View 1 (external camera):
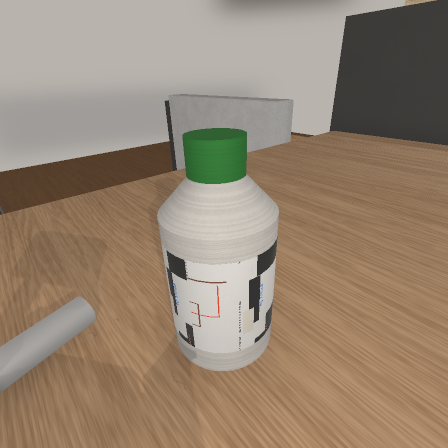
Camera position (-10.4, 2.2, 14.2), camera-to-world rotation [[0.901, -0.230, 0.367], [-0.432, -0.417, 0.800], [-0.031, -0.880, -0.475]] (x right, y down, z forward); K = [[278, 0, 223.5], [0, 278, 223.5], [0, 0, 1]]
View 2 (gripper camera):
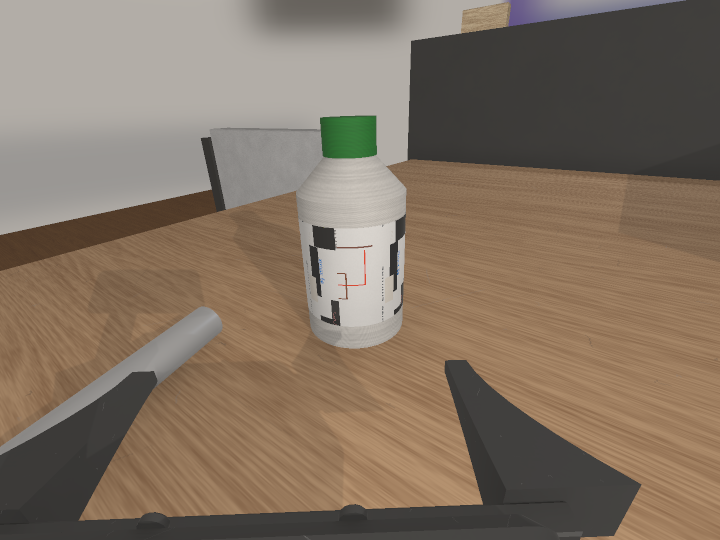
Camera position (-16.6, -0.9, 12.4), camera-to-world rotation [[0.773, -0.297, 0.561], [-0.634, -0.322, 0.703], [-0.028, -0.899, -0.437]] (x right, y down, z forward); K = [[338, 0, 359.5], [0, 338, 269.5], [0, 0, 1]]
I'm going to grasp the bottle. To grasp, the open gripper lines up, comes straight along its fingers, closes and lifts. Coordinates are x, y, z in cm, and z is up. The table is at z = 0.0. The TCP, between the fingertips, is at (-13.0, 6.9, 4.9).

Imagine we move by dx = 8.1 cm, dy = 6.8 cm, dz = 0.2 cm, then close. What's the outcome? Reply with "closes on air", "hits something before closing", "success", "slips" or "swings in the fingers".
success

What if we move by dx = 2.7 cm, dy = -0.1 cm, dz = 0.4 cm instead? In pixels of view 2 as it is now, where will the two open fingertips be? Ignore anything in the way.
(238, 332) and (496, 323)

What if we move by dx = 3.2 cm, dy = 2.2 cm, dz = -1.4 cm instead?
(237, 338) and (448, 330)
